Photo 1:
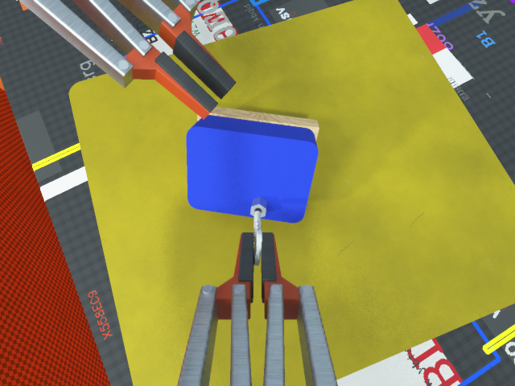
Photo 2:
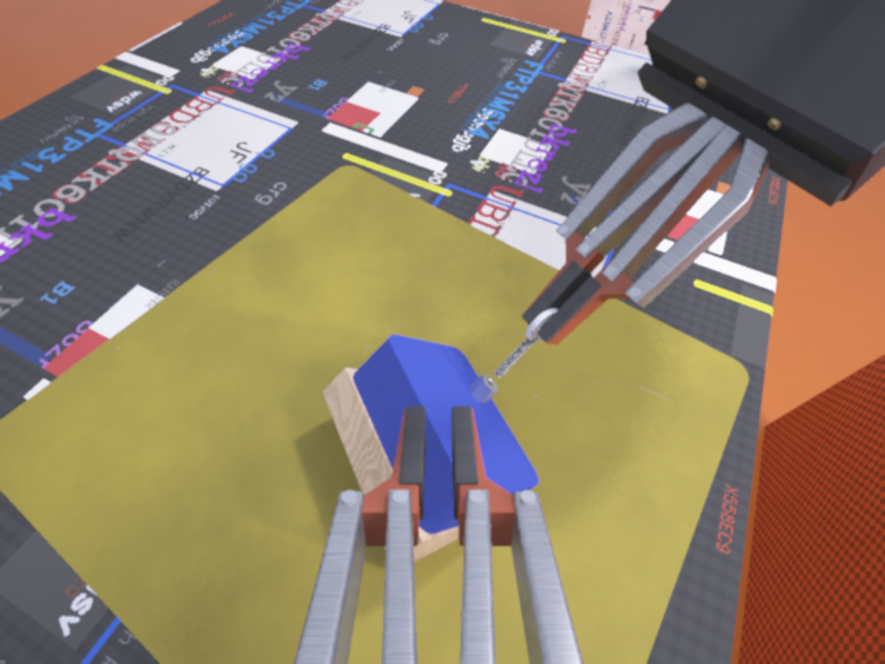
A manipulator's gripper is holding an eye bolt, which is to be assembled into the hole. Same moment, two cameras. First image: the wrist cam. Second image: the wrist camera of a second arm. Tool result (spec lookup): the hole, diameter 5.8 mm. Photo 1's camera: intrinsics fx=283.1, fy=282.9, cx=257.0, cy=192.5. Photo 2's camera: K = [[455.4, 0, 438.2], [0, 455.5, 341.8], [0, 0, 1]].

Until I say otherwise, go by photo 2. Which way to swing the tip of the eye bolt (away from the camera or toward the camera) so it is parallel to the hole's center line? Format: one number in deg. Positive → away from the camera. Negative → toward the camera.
1.8

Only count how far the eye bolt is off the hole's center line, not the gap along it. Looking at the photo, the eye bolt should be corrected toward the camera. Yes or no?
No

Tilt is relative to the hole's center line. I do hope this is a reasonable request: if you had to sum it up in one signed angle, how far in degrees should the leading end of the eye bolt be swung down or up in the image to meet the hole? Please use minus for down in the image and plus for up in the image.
+5.5°

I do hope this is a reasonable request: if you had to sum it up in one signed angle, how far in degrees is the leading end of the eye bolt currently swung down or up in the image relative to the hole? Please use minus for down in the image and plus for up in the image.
-5.5°

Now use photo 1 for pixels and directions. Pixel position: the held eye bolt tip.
(257, 213)

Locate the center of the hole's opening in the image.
(258, 211)

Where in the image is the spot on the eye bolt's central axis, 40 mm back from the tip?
(257, 249)

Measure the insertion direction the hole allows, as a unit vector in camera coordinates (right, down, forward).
[0.10, -0.49, 0.86]

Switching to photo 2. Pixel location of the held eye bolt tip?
(497, 374)

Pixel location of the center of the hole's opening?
(490, 382)

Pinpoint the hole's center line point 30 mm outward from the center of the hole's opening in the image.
(529, 349)

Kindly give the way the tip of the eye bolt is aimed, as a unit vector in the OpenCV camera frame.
[-0.61, 0.71, 0.36]

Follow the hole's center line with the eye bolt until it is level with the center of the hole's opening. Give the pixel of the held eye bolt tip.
(487, 382)

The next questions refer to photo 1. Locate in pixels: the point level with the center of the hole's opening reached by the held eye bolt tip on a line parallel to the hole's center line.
(258, 208)

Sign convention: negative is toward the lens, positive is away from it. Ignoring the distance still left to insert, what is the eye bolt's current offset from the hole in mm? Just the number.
-3.1

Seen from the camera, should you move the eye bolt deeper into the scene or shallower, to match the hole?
Deeper
